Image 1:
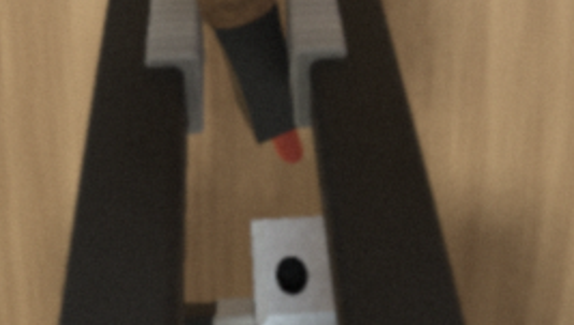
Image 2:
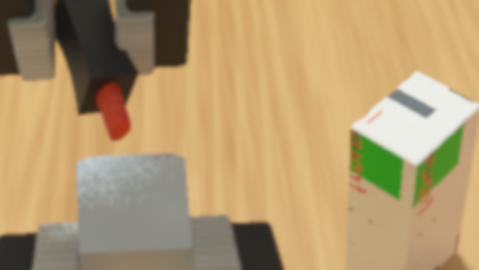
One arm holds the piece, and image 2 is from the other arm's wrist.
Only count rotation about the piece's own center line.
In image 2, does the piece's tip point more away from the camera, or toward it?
Toward

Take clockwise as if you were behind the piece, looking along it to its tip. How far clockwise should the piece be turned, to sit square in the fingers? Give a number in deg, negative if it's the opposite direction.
15

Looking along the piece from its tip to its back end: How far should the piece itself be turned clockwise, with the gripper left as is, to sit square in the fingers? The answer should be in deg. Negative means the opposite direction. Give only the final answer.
-15

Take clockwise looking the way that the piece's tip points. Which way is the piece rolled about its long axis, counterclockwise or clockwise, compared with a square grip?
Counterclockwise

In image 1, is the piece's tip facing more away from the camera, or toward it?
Away

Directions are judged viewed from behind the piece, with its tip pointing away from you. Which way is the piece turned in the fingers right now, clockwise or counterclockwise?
Counterclockwise
